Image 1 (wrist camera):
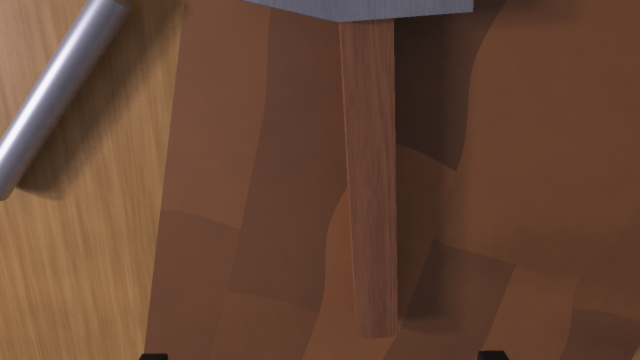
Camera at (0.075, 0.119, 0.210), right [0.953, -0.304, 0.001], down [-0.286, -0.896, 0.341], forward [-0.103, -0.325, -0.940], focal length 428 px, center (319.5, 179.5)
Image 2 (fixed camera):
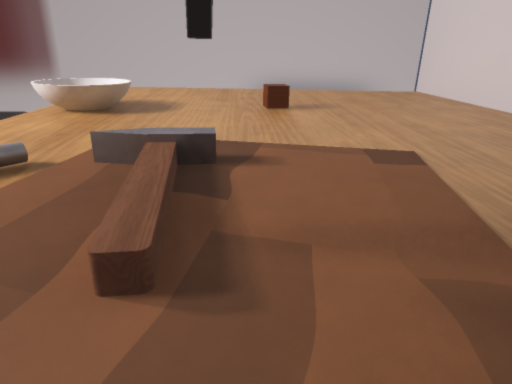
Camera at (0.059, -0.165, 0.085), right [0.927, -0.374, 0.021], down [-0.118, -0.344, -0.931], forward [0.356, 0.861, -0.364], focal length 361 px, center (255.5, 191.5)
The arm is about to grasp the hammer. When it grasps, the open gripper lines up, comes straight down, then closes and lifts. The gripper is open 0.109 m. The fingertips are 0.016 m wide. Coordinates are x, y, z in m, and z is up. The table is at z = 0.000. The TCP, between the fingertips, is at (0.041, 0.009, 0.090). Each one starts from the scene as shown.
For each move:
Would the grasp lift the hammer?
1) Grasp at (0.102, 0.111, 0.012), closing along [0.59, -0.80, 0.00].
Yes.
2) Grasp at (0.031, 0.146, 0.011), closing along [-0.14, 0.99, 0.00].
No.
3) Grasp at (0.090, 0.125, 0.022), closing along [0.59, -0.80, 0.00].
Yes.
